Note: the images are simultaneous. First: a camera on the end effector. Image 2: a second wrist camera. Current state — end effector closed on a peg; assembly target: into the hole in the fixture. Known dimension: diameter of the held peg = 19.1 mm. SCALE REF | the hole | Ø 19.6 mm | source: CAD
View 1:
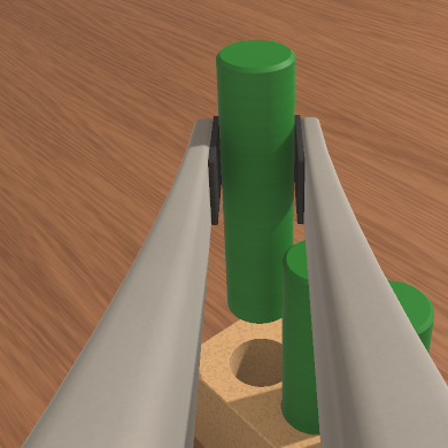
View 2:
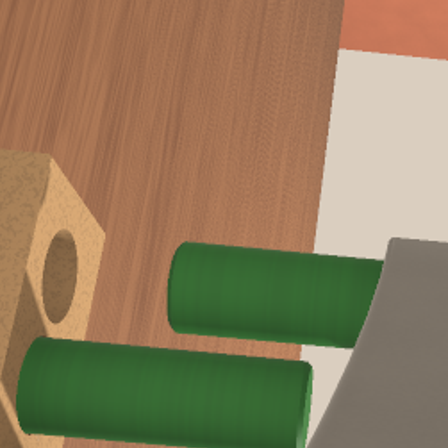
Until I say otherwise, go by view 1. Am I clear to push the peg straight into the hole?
Yes. It's lined up and straight, so guide it straight in.
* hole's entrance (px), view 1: (261, 361)
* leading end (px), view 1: (260, 302)
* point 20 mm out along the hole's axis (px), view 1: (260, 312)
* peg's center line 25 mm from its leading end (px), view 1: (258, 233)
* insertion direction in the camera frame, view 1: [0.02, 0.87, 0.49]
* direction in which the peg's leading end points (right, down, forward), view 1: [0.02, 0.87, 0.49]
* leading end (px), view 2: (177, 286)
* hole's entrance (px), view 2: (60, 276)
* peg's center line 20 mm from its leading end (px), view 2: (274, 295)
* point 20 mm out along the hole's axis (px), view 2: (158, 285)
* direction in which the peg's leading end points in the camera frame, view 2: [-0.99, -0.09, -0.04]
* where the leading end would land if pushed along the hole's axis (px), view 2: (60, 275)
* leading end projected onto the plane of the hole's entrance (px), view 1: (261, 361)
